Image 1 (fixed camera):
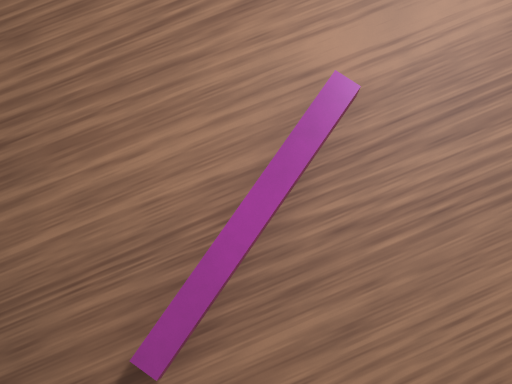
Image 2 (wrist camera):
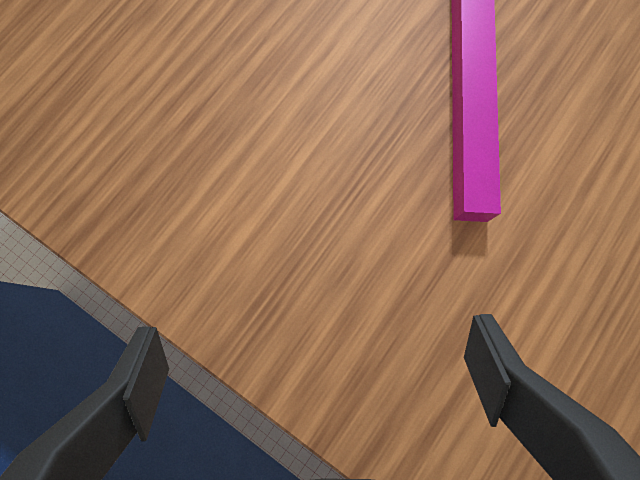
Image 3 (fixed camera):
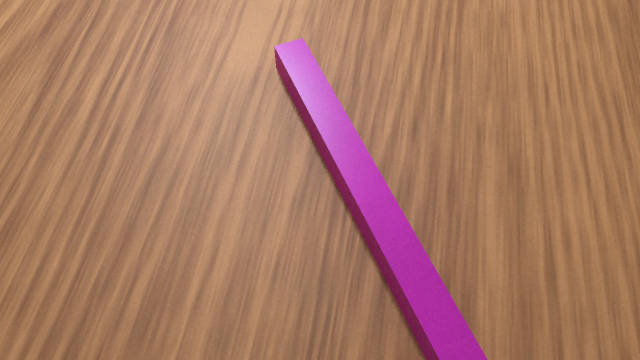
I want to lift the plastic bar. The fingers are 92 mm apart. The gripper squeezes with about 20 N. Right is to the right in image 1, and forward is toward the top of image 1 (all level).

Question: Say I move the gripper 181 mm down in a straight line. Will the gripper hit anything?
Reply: Yes
